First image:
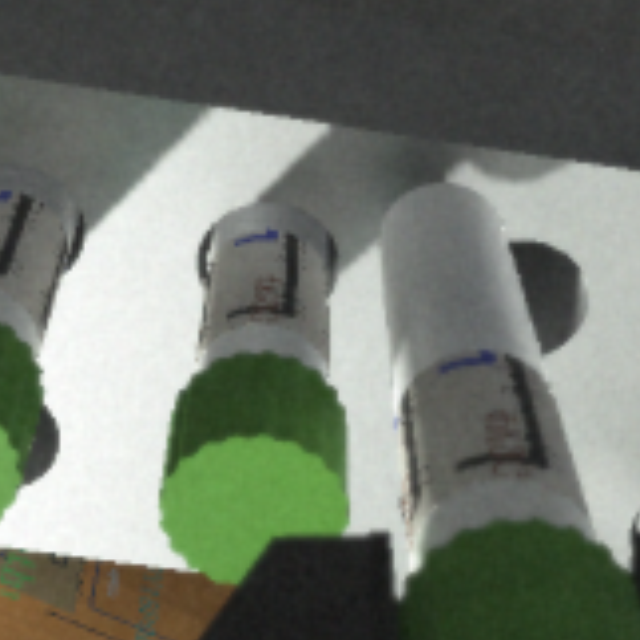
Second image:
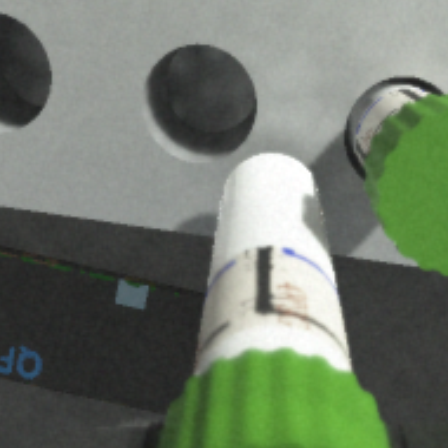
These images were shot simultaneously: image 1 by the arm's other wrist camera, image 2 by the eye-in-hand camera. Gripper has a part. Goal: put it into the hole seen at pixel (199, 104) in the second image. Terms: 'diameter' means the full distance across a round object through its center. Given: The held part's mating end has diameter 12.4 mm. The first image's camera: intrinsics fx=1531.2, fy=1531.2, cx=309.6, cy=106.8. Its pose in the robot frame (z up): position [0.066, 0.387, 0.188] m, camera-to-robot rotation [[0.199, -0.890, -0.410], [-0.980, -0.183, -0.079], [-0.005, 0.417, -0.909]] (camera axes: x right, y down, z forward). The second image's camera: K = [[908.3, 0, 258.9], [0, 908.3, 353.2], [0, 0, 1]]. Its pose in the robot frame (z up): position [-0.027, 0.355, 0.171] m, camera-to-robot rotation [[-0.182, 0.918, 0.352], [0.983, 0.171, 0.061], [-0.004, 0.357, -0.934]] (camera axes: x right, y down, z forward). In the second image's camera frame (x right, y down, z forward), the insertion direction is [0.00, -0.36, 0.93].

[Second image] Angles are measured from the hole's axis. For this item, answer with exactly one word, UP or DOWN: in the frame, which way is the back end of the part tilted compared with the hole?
DOWN
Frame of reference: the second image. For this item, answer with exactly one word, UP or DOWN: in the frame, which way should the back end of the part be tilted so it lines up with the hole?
UP
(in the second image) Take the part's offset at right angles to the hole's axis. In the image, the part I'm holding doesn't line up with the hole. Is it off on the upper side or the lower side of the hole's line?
lower
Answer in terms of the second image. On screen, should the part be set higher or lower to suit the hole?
higher
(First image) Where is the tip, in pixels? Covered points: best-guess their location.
[440, 237]
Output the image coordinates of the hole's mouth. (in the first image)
[518, 301]
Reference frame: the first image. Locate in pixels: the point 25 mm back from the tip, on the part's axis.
[465, 361]
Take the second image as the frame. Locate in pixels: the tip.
[270, 200]
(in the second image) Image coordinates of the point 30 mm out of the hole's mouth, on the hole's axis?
[179, 135]
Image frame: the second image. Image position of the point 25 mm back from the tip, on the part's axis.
[271, 271]
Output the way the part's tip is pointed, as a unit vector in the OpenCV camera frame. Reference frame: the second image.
[0.01, -0.44, 0.90]
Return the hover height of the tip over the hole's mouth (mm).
6
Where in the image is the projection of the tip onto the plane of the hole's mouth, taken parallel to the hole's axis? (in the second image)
[270, 190]
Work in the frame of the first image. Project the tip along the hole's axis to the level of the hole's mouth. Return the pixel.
[436, 206]
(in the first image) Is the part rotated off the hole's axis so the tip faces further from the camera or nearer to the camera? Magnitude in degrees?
5 degrees further
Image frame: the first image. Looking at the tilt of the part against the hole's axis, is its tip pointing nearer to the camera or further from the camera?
further
